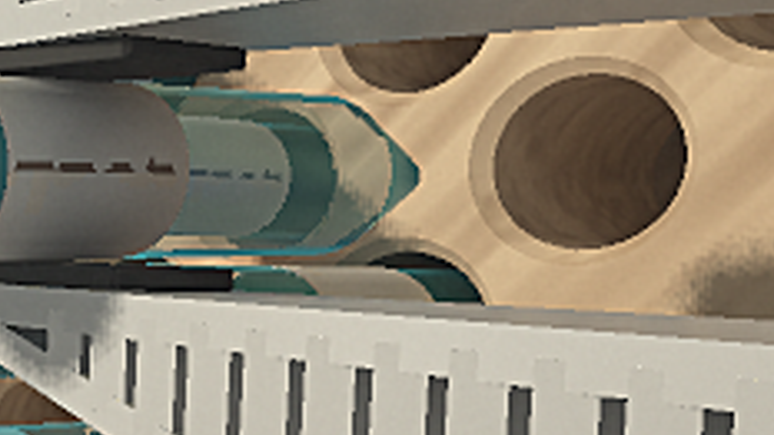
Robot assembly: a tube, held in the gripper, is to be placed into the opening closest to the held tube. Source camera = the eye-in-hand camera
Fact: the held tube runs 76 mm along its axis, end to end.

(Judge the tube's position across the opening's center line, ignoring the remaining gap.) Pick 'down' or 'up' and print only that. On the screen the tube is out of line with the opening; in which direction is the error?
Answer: down

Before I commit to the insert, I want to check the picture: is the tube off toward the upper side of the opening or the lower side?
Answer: It's off toward the lower side in the picture.

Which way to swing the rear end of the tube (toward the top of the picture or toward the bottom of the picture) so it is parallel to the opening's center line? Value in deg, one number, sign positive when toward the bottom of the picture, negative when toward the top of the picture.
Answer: -2

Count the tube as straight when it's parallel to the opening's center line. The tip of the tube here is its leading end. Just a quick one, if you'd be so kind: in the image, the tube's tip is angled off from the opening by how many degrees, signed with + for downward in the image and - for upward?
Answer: -2°

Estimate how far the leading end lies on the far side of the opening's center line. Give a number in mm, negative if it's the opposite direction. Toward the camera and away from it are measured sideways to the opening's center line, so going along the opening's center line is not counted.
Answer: -1.3

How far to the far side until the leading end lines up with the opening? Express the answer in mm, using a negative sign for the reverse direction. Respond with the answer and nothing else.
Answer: 1.3

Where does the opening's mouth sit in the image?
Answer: [576, 161]

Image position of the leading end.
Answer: [401, 176]

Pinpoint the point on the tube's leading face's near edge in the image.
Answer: [420, 178]

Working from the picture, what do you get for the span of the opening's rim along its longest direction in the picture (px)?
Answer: 197

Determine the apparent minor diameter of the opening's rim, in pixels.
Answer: 174

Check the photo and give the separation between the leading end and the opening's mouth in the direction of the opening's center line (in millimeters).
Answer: 30.7

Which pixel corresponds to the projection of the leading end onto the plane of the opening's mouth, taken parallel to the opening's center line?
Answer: [585, 188]
